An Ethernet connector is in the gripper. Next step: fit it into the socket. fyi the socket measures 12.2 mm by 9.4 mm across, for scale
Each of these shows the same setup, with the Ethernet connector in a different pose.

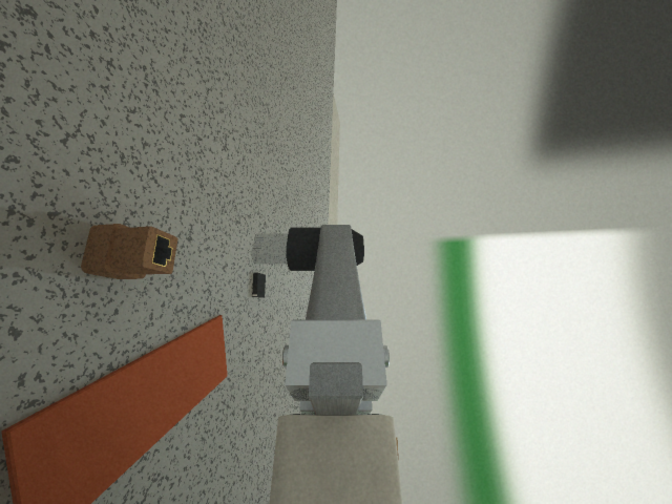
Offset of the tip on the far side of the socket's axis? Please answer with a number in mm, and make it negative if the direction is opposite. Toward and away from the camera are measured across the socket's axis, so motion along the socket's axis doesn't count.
4

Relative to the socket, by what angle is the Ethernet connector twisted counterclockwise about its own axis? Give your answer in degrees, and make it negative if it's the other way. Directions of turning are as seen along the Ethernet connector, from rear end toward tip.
-26

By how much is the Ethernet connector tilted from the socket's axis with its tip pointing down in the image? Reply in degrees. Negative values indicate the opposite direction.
-3

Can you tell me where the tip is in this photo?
[254, 248]

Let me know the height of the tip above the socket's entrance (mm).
42 mm

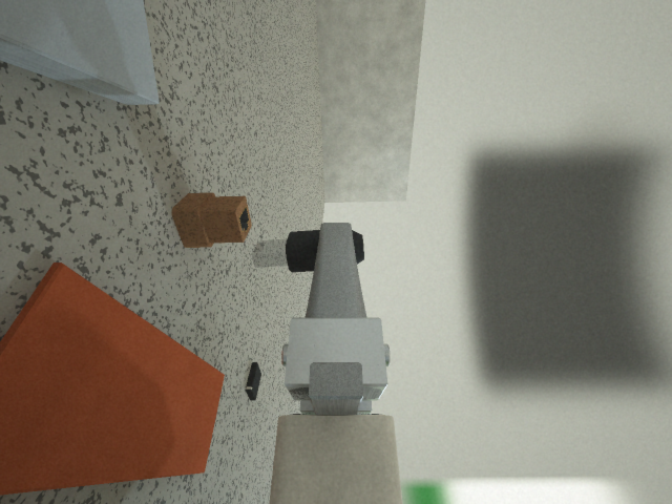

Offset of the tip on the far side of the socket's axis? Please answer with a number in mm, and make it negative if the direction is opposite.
-16

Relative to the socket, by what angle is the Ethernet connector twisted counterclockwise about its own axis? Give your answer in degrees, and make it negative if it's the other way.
-3

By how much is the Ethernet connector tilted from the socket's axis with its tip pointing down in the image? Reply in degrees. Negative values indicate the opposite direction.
2

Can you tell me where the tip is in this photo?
[256, 253]

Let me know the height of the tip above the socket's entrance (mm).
10 mm

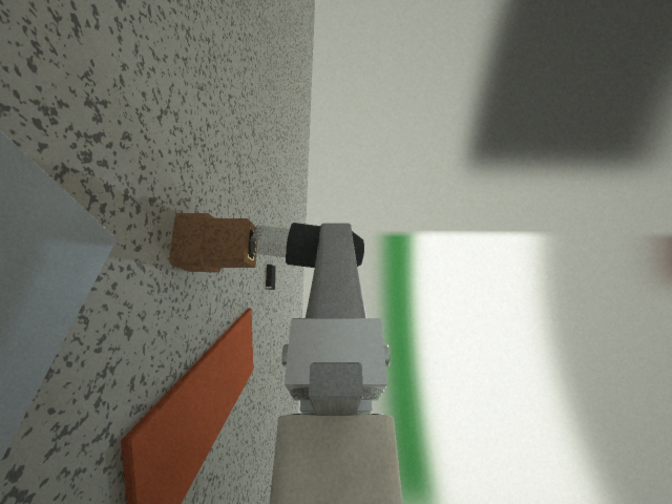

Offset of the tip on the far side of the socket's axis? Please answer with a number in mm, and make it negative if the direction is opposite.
0

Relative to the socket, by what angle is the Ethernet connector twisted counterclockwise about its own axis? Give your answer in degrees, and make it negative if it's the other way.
-38

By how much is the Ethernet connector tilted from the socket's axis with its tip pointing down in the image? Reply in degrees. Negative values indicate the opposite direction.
-7

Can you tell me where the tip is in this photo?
[253, 238]

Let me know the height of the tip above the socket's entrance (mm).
1 mm

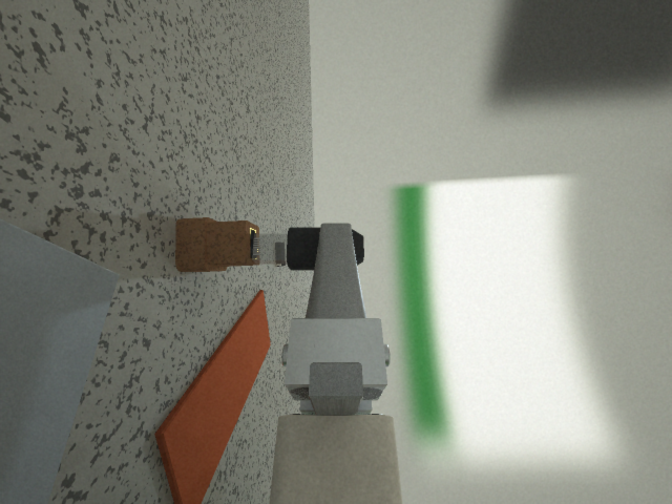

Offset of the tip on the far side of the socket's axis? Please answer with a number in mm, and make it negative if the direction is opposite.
0

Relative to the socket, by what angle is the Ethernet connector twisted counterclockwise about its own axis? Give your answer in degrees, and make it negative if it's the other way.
-13

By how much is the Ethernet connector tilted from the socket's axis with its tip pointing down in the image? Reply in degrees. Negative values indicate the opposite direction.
-3

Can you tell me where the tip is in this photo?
[254, 248]

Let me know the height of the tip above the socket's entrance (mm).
1 mm

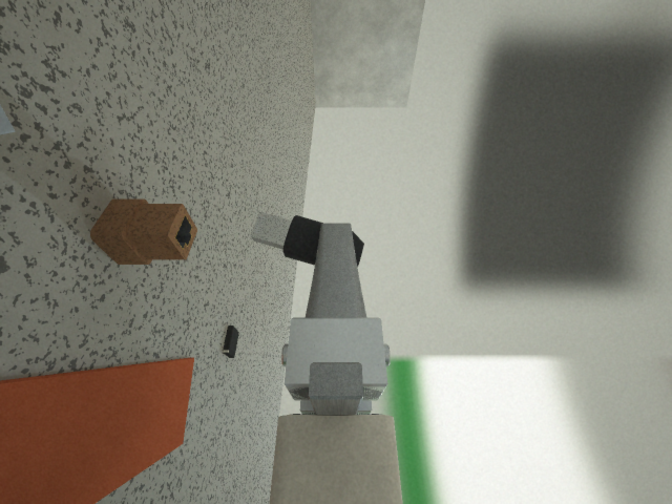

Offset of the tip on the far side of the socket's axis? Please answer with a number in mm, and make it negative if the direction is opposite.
3

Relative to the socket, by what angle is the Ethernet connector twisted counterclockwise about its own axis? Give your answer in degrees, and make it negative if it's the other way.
21

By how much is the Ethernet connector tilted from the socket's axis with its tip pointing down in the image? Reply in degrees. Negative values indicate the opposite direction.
-16

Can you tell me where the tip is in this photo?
[256, 226]

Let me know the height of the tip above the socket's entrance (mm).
30 mm

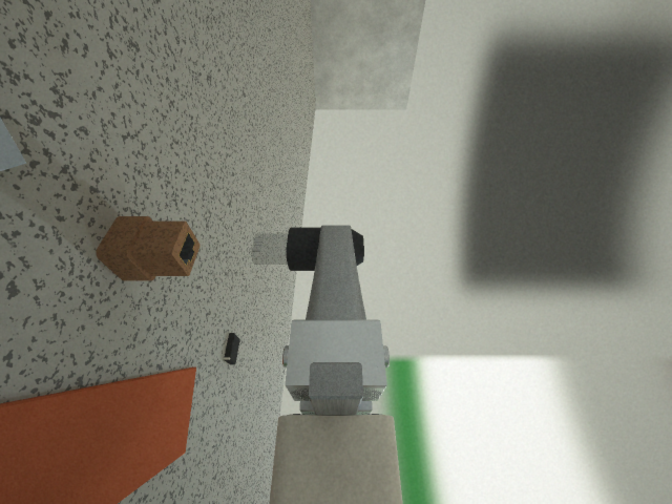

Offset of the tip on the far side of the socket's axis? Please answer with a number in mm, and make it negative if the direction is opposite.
0

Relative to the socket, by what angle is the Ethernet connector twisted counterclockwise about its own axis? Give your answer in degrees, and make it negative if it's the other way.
0

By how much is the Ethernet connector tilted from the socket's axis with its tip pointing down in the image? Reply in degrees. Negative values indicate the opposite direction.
0

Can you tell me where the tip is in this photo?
[254, 248]

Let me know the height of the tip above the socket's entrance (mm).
29 mm

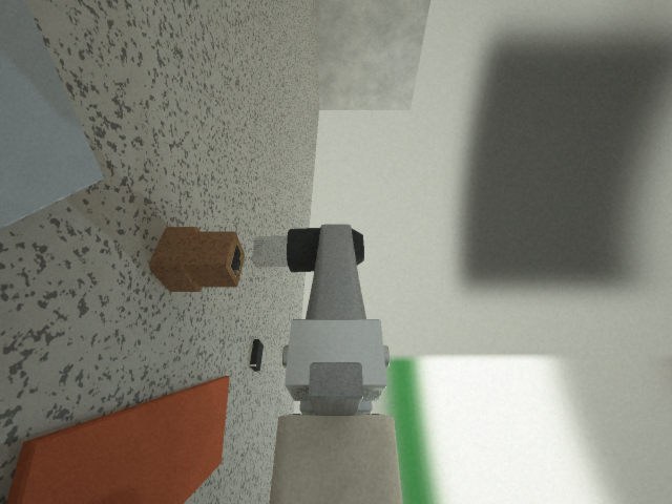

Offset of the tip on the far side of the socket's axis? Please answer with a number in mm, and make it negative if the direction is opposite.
3

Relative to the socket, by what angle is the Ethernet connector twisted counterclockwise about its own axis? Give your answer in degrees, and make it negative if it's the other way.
7

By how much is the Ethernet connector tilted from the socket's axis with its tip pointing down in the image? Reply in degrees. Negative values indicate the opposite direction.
2

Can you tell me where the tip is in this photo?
[255, 252]

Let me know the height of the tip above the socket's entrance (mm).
7 mm
